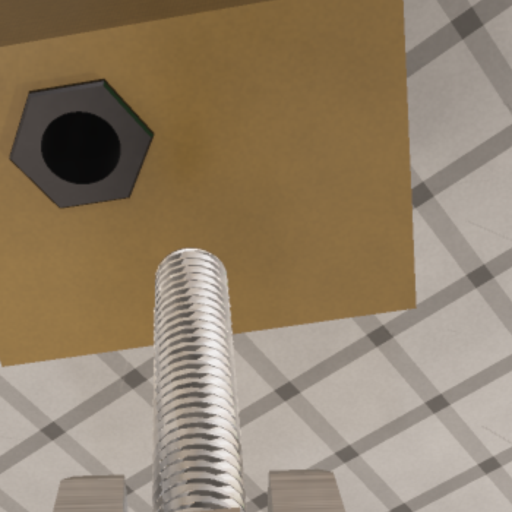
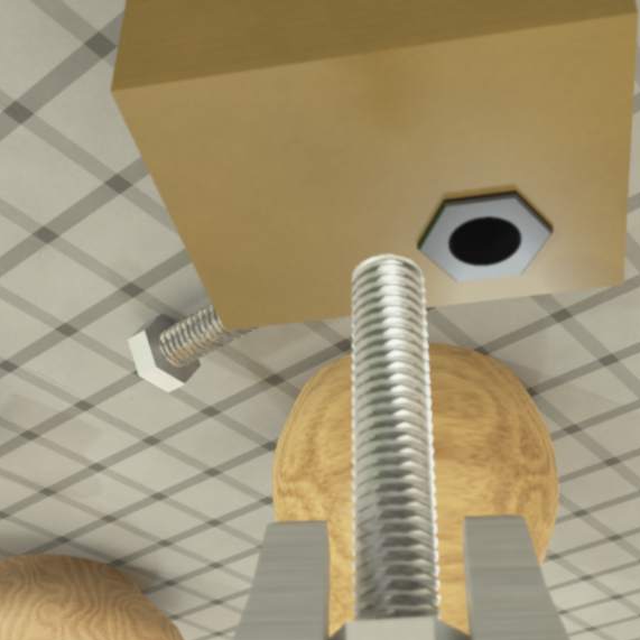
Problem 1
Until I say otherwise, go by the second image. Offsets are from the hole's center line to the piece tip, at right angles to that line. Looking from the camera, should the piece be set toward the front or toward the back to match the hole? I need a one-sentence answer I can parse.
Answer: It should be set toward the back.
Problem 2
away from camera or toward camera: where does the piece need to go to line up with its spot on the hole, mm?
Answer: away from camera, 13 mm
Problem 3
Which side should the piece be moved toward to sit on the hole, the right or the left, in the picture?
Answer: right
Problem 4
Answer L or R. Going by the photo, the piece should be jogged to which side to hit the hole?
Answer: R
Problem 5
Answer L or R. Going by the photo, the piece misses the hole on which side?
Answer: L
